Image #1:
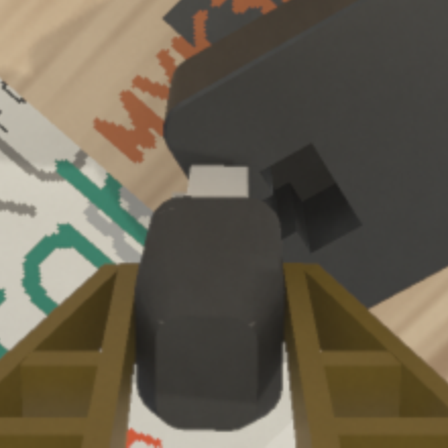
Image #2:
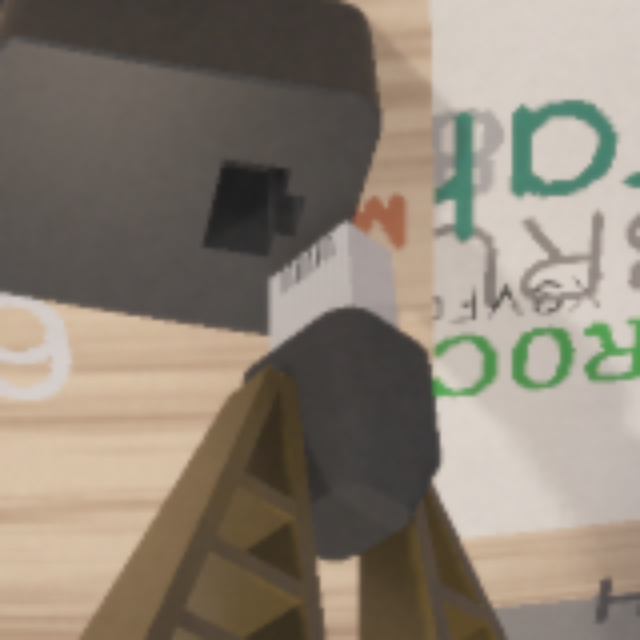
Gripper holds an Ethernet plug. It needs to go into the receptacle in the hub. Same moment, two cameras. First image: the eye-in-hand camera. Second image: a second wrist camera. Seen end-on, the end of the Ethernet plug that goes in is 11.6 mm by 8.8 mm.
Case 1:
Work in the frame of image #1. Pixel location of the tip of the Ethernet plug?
[219, 212]
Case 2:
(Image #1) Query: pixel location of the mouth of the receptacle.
[311, 198]
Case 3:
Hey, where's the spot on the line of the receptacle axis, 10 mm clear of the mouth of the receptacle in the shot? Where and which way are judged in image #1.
[318, 236]
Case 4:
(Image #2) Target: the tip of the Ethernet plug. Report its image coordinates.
[329, 264]
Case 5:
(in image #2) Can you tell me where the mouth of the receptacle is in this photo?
[246, 209]
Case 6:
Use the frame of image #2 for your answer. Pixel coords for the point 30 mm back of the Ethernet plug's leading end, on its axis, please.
[342, 485]
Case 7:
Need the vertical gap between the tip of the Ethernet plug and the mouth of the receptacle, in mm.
1 mm
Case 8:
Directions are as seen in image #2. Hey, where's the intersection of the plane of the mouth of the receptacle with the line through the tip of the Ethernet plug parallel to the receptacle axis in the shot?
[329, 255]
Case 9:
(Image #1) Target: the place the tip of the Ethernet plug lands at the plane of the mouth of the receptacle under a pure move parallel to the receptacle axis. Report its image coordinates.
[219, 207]
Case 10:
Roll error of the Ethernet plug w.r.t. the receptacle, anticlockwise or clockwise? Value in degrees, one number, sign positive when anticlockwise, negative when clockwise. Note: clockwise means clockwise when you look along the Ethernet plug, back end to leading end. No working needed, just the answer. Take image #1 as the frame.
-31
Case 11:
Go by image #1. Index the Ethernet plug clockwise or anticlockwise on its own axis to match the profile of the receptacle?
Anticlockwise
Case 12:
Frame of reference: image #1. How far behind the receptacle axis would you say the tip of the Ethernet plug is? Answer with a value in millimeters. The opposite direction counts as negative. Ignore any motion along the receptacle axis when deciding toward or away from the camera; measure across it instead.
0
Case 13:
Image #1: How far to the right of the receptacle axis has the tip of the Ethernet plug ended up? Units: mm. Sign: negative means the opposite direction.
-11
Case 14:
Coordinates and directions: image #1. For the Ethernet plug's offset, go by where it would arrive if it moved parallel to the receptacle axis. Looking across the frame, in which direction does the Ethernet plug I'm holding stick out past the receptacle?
To the left.
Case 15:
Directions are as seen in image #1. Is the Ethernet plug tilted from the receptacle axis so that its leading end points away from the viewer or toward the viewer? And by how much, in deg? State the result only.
Away, 2 degrees
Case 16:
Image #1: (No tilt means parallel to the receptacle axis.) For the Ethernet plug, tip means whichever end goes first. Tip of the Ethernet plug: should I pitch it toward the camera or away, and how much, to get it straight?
Toward, 2°
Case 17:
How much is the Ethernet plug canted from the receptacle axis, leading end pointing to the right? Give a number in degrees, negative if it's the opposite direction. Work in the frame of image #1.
1
